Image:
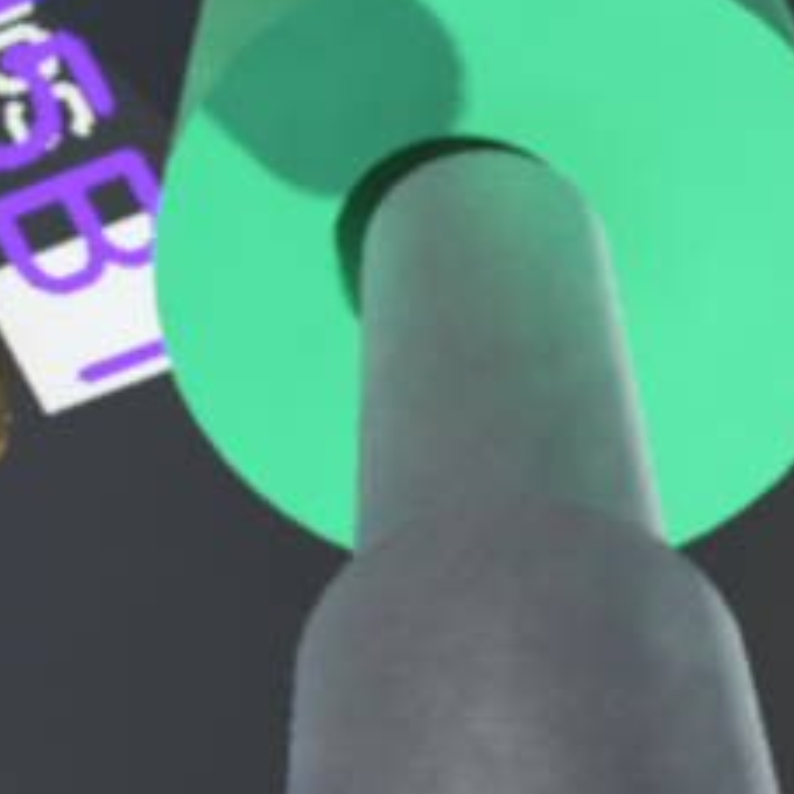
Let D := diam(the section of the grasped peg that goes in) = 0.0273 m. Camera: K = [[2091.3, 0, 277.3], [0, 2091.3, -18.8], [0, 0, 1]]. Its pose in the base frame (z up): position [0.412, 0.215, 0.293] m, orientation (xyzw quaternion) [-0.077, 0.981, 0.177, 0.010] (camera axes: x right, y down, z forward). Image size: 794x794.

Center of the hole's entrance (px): (459, 252)
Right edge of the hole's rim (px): (589, 242)
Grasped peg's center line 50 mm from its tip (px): (506, 524)
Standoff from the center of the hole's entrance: 10.1 mm
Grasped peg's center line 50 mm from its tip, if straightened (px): (510, 524)
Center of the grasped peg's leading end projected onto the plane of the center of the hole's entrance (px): (480, 221)

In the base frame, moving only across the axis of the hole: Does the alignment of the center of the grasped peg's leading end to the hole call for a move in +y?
Yes

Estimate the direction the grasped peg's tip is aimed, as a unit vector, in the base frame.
[-0.01, 0.00, -1.00]

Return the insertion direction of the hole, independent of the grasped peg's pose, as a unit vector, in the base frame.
[0.00, 0.00, -1.00]

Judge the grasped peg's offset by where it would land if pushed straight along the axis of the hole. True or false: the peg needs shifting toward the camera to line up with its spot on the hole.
False

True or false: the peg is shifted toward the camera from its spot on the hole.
True
